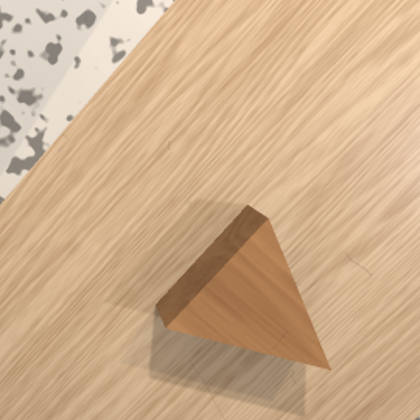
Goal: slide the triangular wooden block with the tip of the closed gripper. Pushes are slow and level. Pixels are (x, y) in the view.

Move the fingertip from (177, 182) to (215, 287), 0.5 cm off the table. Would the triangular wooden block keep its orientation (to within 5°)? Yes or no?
No
